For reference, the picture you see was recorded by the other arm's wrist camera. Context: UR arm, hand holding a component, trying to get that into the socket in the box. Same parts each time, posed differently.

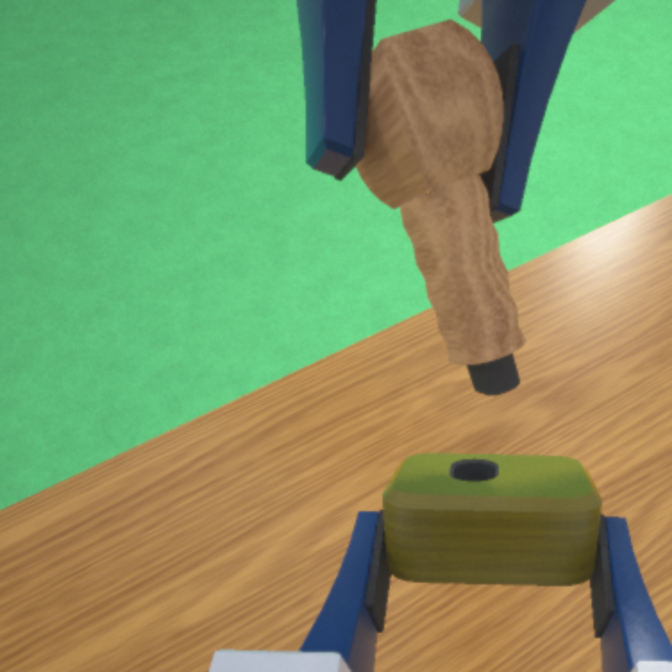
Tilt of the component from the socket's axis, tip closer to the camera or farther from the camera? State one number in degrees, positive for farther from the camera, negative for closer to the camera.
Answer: 6.7

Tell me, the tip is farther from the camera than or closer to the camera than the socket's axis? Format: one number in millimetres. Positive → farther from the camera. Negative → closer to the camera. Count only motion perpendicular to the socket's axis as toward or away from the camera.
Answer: -0.2

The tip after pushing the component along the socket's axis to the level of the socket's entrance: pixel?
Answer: (495, 470)

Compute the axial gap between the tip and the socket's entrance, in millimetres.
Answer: 15.3 mm

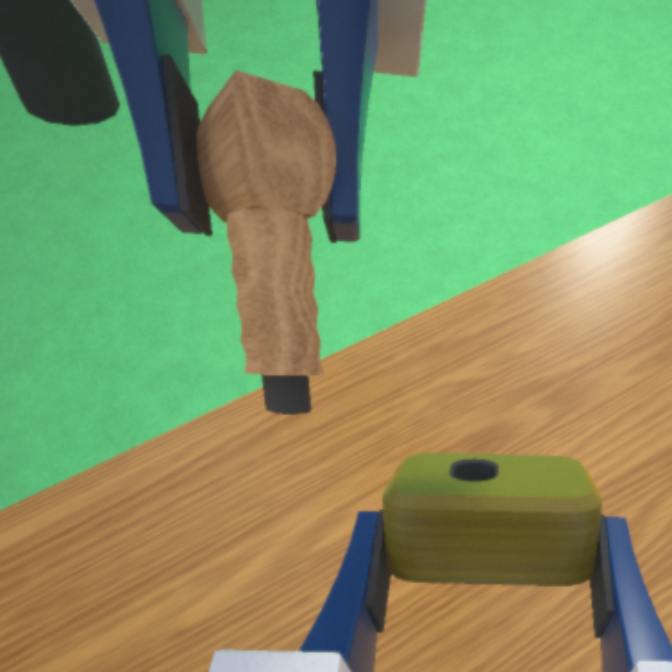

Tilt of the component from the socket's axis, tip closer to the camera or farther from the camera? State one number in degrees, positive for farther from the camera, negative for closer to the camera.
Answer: -5.9

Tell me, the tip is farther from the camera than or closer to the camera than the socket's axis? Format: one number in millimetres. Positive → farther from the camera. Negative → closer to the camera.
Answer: 6.4

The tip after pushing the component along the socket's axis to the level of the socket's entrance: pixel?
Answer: (296, 466)

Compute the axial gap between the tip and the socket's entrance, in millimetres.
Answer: 10.4 mm

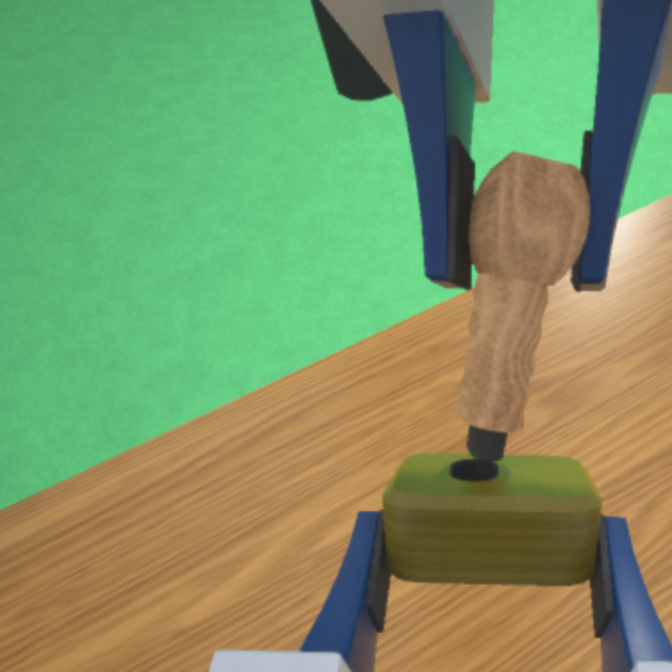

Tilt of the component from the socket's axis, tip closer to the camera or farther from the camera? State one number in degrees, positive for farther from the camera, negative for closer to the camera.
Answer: -0.1

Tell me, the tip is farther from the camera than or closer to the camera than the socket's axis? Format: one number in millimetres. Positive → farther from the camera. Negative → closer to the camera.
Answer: 2.7

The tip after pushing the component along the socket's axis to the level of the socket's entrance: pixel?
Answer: (483, 465)

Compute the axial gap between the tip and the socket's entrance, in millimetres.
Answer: 2.5 mm

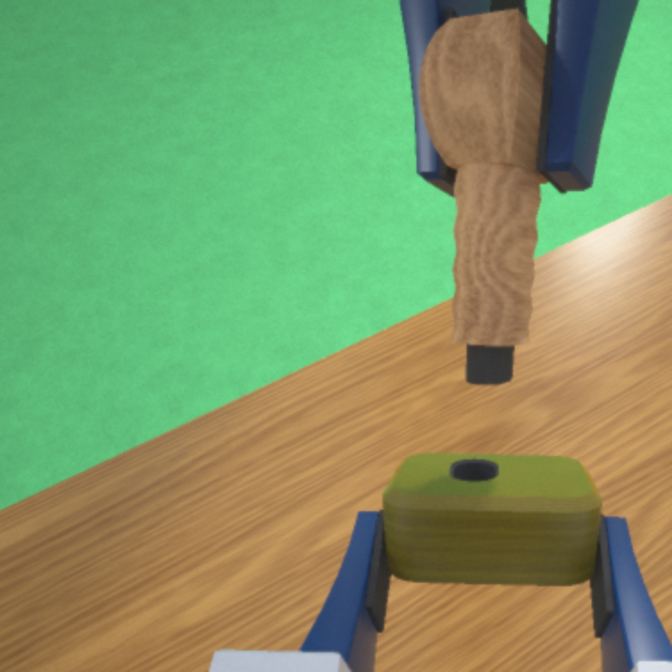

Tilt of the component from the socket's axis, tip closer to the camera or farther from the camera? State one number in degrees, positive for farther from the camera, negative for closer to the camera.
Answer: -1.1

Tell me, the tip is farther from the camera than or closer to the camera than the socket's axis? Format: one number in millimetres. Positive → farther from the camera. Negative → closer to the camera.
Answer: 0.0

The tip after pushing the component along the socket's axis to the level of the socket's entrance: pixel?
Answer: (487, 469)

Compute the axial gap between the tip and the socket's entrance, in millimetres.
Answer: 16.2 mm

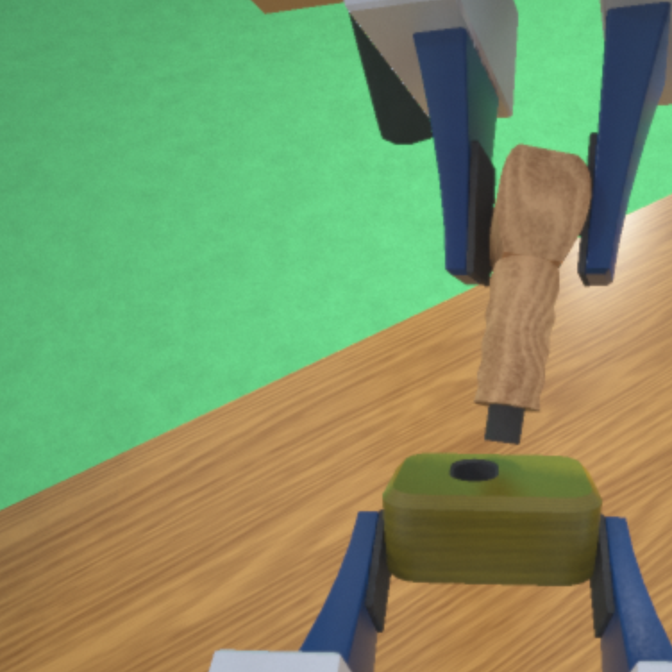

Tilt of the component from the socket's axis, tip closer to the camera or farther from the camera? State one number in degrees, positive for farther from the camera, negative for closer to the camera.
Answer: -15.2

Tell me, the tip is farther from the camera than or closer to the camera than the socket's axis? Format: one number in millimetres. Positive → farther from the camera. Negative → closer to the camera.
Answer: 1.8

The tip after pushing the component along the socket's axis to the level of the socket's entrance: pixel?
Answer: (500, 467)

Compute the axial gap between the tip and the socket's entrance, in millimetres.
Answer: 4.8 mm

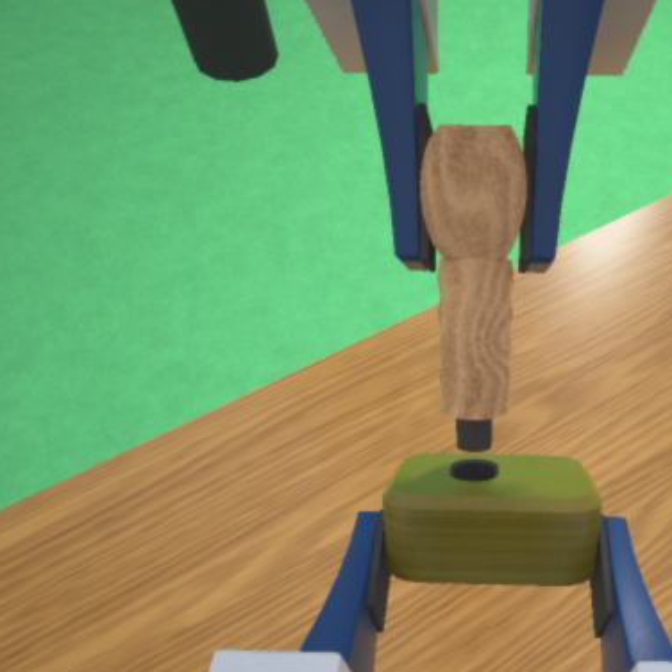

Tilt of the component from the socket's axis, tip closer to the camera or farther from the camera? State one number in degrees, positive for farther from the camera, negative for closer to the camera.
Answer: 0.0

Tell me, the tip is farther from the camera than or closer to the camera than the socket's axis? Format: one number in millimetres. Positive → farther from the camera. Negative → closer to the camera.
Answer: 0.0

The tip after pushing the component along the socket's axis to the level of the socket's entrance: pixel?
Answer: (474, 469)

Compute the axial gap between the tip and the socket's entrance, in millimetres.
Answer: 4.9 mm
